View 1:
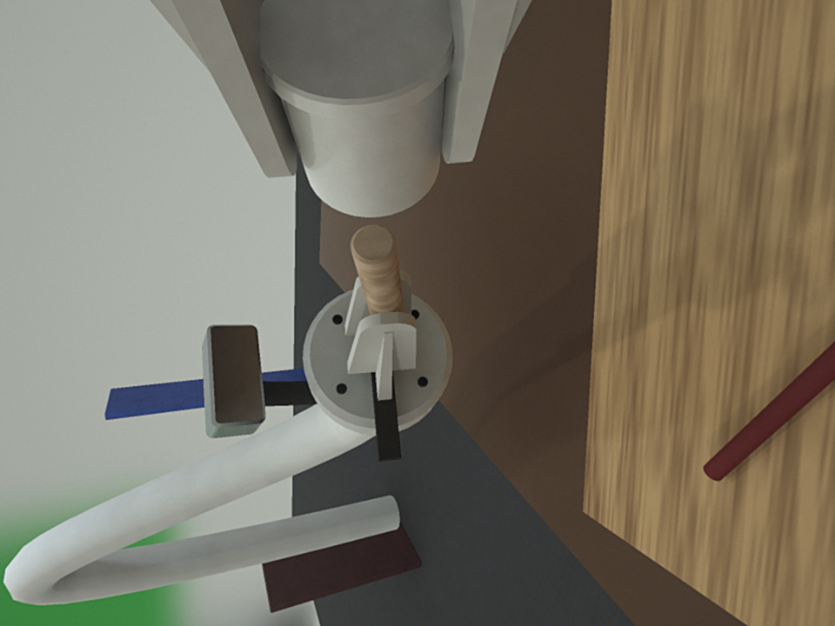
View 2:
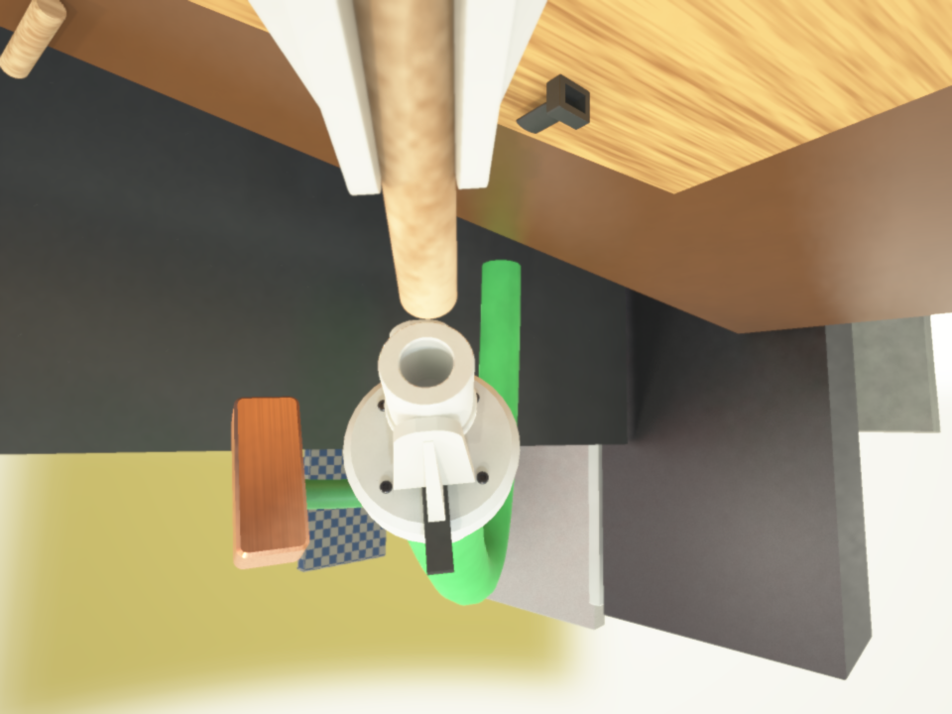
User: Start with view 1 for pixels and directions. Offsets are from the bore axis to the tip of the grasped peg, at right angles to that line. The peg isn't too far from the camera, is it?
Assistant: Yes, it is.

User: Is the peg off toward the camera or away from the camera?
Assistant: away from the camera

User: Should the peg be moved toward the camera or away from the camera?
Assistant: toward the camera

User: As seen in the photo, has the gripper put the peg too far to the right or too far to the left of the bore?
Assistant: It has put it too far to the left.
